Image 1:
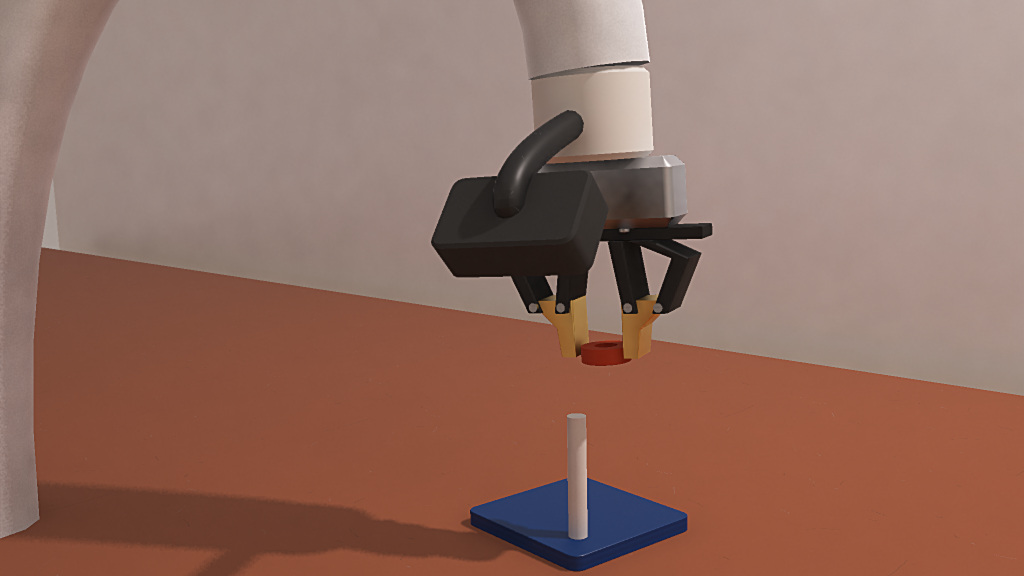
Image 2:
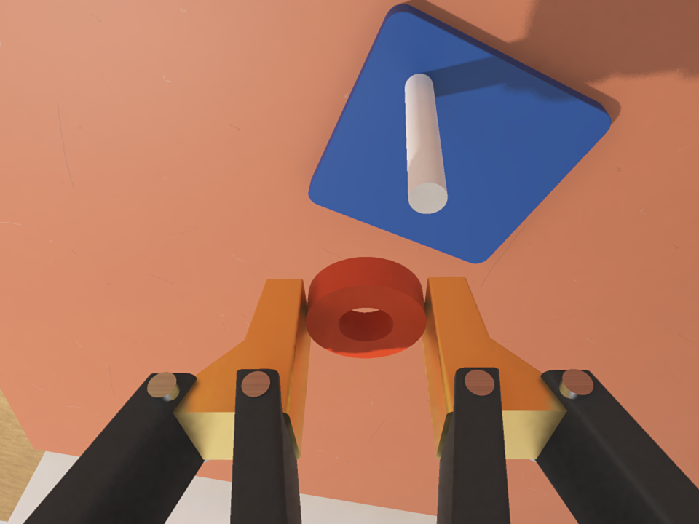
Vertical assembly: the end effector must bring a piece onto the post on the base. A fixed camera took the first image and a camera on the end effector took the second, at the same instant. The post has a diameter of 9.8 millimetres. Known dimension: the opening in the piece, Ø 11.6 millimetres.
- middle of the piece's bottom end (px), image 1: [606, 360]
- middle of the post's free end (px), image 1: [576, 415]
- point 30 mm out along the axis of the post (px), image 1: [575, 357]
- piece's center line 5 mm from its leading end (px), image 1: [606, 350]
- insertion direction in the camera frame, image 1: [0.02, 0.99, 0.16]
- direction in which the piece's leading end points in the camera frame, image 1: [0.07, 0.99, 0.13]
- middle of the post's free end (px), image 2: [427, 198]
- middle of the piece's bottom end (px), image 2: [365, 296]
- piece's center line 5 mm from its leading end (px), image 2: [365, 314]
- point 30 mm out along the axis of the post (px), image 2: [435, 286]
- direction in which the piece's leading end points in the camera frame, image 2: [0.01, -0.72, 0.70]
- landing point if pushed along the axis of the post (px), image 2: [370, 213]
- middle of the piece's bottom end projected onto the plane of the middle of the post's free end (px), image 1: [607, 416]
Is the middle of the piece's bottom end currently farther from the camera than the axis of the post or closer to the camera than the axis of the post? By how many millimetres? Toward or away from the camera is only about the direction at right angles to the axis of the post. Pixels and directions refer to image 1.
0.5 mm closer
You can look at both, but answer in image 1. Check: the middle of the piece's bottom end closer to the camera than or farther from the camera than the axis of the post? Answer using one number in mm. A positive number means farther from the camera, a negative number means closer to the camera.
-0.5
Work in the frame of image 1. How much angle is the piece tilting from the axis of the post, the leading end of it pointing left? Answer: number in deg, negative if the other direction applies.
-3
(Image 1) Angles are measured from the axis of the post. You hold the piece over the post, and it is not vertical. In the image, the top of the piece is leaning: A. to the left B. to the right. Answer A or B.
A
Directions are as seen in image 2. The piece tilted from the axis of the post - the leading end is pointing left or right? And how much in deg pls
3° left
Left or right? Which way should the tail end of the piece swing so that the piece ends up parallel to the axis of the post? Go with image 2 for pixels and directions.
left
